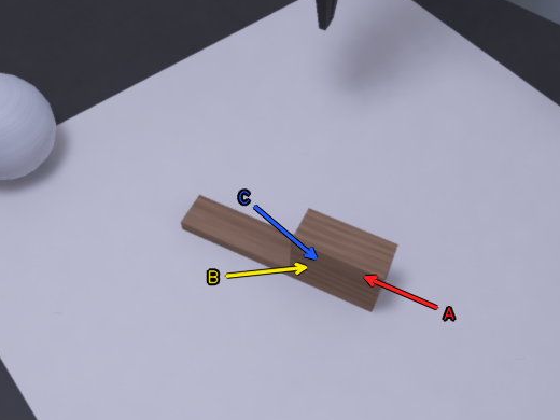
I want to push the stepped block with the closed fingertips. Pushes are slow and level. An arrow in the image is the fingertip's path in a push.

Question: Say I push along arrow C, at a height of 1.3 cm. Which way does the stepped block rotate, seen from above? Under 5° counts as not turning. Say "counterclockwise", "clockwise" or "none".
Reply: none
